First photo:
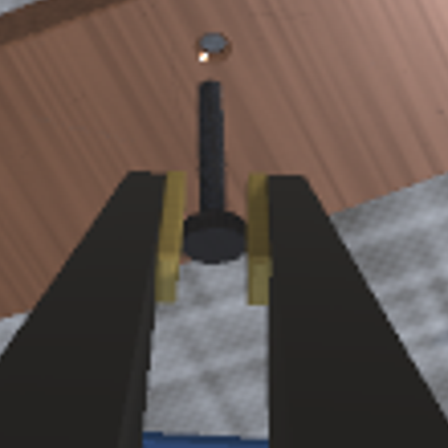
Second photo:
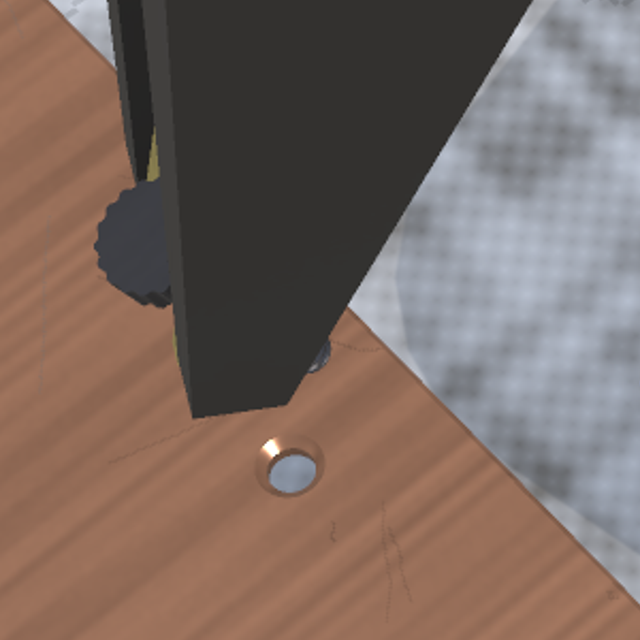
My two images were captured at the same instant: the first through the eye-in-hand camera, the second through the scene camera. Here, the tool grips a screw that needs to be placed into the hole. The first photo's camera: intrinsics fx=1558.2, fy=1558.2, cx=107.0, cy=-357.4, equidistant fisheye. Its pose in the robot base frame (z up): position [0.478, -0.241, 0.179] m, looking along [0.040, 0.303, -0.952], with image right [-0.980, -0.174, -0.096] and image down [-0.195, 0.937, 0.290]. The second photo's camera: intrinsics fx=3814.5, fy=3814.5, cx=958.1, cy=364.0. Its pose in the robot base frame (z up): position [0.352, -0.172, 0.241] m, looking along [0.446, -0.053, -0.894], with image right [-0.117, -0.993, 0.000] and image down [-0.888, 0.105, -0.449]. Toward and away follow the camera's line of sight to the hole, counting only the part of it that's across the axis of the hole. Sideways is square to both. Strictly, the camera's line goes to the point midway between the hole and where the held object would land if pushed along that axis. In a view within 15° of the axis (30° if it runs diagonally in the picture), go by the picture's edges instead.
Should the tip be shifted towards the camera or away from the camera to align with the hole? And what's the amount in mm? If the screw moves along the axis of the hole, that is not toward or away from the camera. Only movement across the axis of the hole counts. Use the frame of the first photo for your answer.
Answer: Away, 3.6 mm
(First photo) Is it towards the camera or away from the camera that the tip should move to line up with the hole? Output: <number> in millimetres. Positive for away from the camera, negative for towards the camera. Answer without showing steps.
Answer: +3.6
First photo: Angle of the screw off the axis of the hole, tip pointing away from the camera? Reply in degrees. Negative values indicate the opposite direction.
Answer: -16
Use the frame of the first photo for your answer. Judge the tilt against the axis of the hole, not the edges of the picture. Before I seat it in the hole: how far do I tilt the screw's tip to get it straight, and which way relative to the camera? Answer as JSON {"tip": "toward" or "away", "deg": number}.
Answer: {"tip": "away", "deg": 16}
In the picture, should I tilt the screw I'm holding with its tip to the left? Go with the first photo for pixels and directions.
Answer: No
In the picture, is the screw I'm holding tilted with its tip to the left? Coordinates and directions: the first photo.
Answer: Yes
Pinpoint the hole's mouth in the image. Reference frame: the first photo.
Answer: x=212, y=47
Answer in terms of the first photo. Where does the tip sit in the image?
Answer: x=209, y=87
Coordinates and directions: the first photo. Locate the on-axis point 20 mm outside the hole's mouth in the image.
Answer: x=206, y=140
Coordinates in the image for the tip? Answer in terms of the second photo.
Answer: x=310, y=352
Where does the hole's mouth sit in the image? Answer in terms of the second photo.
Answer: x=289, y=465
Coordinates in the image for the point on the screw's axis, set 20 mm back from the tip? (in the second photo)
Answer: x=168, y=248
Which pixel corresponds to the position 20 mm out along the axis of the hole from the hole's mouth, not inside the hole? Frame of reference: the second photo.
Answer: x=238, y=326
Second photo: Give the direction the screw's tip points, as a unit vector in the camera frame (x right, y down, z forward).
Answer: [0.25, 0.30, 0.92]
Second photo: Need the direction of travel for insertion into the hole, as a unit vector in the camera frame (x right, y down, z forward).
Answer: [0.00, 0.45, 0.89]
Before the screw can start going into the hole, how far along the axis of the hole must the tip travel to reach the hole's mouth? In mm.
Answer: 14.5 mm
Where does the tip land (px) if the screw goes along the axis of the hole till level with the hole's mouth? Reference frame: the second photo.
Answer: x=344, y=451
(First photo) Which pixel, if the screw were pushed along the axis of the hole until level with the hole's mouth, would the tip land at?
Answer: x=214, y=22
